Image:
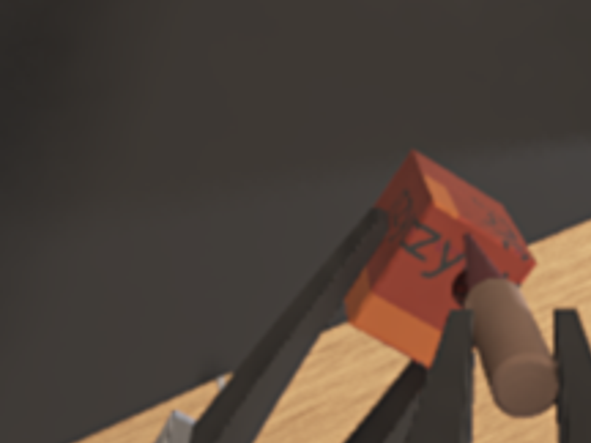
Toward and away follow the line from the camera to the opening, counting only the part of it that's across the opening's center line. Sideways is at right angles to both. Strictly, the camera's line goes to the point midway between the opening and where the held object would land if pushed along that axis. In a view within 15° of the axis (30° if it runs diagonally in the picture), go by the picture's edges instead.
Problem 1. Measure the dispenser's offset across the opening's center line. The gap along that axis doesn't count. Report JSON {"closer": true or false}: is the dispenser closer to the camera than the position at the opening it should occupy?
{"closer": true}
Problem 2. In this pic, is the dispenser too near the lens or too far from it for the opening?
Too near
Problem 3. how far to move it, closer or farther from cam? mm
farther, 13 mm
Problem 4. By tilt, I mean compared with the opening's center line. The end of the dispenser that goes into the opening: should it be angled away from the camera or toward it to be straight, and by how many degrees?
Toward the camera, 3°
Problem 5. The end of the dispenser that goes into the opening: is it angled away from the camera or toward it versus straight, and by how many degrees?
Away from the camera, 3°
